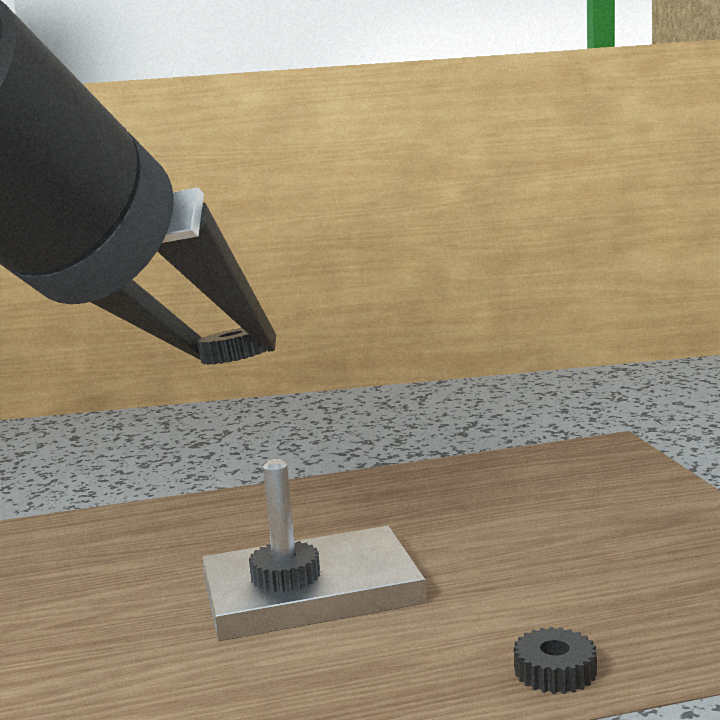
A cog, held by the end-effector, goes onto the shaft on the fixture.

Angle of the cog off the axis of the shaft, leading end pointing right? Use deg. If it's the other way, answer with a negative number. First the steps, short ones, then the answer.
Leading end at x=235, y=355
10 mm back along its center line: x=231, y=337
If it were straight, that would be at x=233, y=337
The difference has a component of 2.2 px left
At about 1.94 px/mm, that's 2.2 / 1.94 = 1.1 mm
Its back end leans asin(1.1 / 10) = 6° that way, so its leading end points right
Answer: +6
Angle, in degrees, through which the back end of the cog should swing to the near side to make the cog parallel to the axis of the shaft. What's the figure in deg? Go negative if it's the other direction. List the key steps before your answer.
If it were straight, the cog would be seen about 76° from end-on
It's seen about 81° from end-on
Its back end leans 81 - 76 = 5° to the far side, so its leading end points to the near side
Answer: +5
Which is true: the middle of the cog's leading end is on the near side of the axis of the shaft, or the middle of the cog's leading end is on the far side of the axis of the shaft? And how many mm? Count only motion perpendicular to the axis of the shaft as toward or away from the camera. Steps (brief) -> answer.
Leading end at x=235, y=355, shaft at x=274, y=461
Gap along the axis ≈ 47.2 mm
Pushed straight on, it lands at x=244, y=441
Its miss has a component of 23.7 px to the far side
Scale that way ≈ 0.64 px/mm
Offset = 23.7 / 0.64 = 37.0 mm
Answer: far side, 37.0 mm
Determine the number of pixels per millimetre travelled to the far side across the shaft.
0.7
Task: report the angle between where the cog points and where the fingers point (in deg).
52°
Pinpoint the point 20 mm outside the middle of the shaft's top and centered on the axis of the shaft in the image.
x=271, y=423
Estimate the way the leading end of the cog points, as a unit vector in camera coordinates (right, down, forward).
[0.19, 0.96, 0.18]
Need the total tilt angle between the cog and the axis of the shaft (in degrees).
8°
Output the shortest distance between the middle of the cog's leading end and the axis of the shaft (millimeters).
40.0 mm
